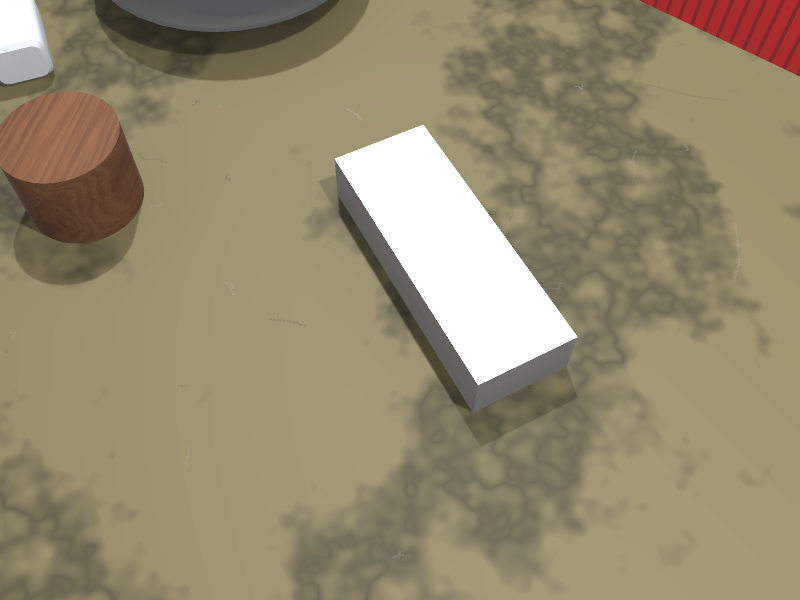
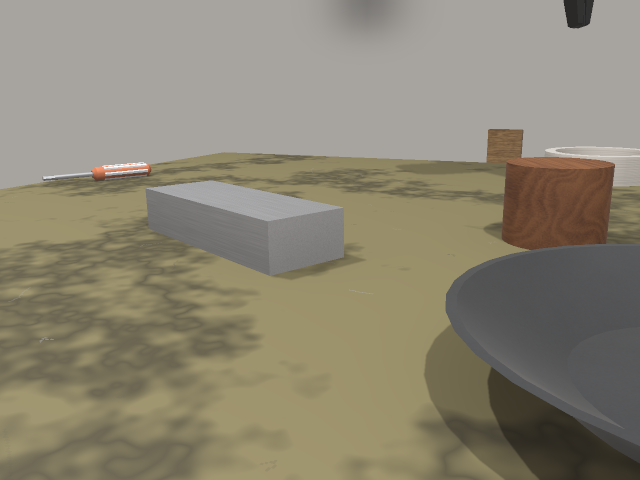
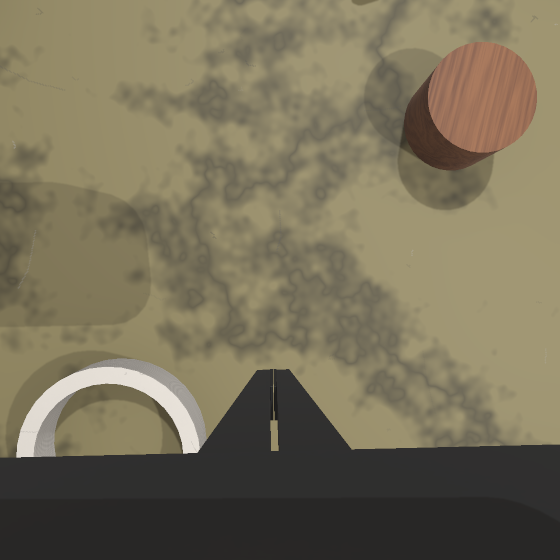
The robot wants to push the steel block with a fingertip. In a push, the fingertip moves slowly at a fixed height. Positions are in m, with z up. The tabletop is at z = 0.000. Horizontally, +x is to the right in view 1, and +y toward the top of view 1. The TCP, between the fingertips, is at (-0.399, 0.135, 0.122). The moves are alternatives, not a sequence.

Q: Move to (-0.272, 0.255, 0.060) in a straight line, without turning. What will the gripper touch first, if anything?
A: Nothing

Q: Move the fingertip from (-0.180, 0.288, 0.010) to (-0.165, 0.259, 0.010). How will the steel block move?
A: It slides along with almost no turn.

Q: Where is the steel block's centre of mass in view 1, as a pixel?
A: (446, 259)

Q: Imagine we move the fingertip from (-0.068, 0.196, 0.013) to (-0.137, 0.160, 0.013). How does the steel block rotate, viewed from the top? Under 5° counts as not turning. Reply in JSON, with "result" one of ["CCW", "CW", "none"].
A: {"result": "CW"}

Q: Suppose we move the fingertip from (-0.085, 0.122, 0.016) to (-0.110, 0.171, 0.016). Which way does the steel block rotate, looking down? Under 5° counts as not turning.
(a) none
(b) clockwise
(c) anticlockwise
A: a

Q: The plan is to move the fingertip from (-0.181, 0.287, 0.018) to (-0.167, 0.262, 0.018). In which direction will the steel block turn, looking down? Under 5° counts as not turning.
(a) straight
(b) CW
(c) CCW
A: a

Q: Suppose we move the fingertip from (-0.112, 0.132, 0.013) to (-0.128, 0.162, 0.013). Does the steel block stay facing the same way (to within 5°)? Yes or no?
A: Yes

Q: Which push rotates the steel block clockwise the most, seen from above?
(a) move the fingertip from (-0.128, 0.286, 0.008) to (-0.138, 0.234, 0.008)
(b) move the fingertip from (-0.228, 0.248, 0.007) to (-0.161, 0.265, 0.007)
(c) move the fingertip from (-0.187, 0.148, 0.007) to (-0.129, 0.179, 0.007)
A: (b)

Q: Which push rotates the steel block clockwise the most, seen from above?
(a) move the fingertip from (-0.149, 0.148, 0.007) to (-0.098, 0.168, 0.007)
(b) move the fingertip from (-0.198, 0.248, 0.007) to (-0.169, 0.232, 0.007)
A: (b)
